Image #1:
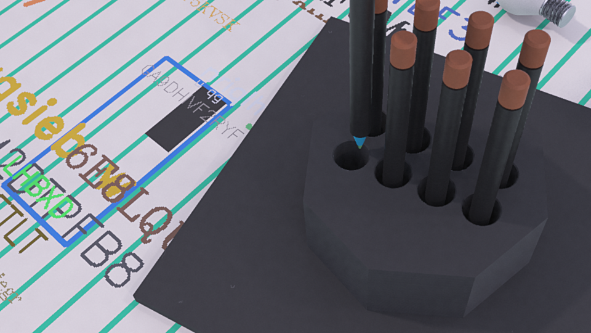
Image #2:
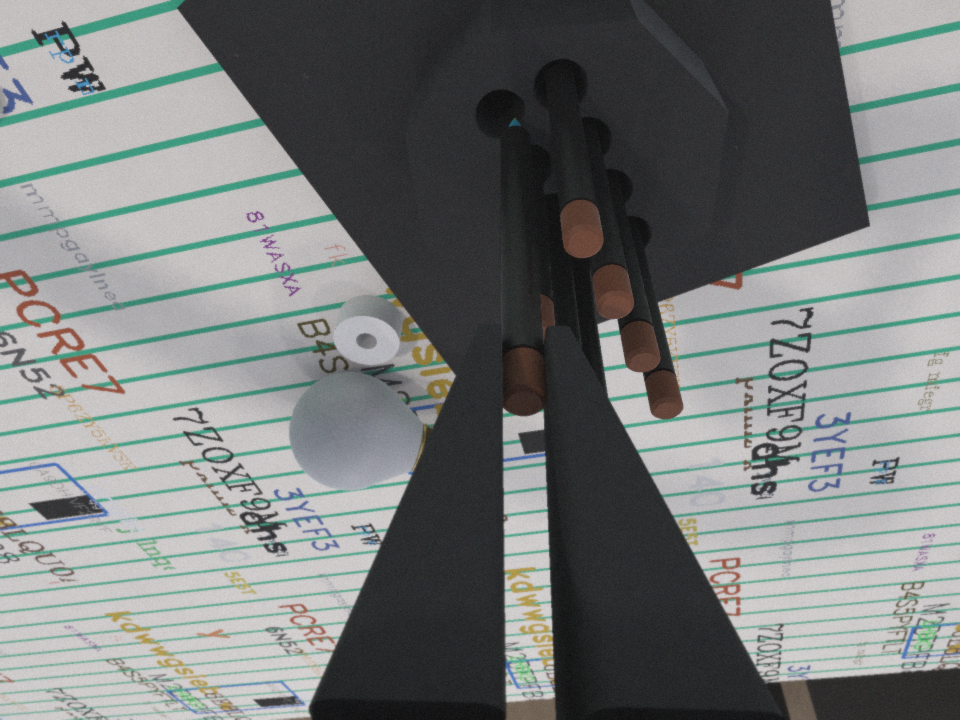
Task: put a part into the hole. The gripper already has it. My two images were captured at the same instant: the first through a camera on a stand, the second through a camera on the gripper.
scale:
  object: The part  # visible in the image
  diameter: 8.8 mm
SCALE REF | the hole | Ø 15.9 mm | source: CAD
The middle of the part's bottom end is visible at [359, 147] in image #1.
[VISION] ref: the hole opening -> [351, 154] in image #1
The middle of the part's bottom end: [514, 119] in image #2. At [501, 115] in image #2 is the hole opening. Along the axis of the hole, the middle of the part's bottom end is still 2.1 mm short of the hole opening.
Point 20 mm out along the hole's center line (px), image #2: [501, 145]
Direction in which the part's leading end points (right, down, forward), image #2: [0.02, -0.69, 0.72]
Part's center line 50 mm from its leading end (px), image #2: [517, 205]
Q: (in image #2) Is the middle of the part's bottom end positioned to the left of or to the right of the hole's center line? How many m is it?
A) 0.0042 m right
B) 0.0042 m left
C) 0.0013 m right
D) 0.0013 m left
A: A
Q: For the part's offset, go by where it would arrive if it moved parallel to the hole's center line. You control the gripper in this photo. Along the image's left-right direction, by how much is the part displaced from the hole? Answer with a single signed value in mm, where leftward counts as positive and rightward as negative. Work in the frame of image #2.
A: -4.2 mm
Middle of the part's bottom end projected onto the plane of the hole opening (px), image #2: [514, 116]
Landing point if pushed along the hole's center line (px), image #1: [359, 150]
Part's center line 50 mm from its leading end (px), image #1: [361, 72]
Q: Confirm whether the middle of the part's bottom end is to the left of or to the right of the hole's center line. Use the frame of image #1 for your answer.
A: Right
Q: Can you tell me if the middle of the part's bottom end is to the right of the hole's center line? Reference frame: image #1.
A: Yes
